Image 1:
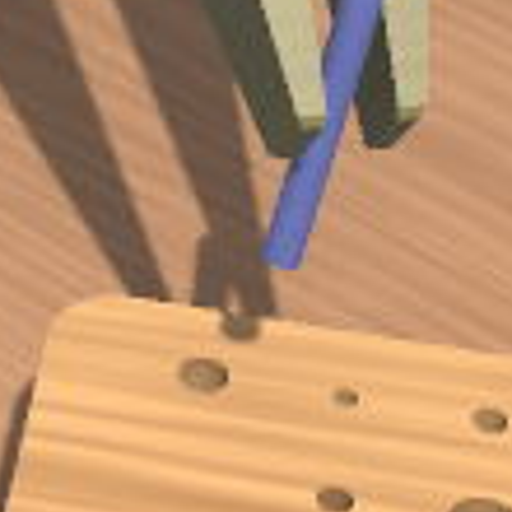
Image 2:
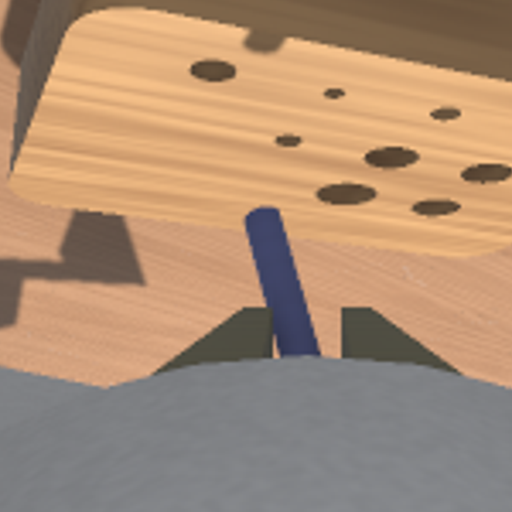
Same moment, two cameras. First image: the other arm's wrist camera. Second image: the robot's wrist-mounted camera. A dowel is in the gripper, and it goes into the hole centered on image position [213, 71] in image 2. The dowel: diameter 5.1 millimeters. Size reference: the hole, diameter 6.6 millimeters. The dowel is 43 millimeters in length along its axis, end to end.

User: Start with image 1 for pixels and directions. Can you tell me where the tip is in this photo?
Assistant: (280, 260)

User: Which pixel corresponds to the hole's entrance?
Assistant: (203, 375)

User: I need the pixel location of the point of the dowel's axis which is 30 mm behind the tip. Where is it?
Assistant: (349, 39)

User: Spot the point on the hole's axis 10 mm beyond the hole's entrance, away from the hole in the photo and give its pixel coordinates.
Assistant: (211, 318)

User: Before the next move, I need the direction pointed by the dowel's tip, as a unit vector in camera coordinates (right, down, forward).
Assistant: [-0.22, 0.90, 0.38]

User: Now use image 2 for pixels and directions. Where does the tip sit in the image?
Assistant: (262, 217)

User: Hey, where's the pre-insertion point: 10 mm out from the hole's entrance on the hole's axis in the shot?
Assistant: (211, 136)

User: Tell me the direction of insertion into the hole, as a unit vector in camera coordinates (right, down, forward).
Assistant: [0.00, -0.94, 0.35]

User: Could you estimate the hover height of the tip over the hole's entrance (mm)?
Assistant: 21.0 mm

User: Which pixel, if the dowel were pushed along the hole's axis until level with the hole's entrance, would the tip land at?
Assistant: (264, 78)

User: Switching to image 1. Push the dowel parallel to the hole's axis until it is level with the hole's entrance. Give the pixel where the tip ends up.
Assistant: (260, 381)

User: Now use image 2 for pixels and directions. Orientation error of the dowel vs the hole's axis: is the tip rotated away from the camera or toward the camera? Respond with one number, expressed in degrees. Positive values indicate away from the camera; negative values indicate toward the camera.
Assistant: 16

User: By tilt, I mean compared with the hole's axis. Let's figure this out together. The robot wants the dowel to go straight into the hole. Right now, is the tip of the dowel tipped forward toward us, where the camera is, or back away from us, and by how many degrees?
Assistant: Back away from us, 16 degrees.

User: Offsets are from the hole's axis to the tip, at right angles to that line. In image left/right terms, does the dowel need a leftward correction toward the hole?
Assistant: Yes

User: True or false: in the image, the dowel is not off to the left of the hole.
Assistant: True

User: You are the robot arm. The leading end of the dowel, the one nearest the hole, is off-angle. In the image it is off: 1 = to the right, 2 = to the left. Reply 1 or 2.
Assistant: 2

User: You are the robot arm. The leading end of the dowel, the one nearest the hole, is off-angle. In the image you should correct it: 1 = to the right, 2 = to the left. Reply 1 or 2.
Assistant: 1

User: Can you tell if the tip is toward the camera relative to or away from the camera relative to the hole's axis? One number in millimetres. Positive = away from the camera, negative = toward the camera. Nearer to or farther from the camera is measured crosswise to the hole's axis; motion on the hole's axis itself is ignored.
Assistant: 1.8

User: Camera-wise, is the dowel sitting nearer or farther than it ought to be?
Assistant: farther

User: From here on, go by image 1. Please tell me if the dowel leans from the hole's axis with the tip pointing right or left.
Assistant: left

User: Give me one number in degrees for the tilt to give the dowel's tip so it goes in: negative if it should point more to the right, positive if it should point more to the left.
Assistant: -8°
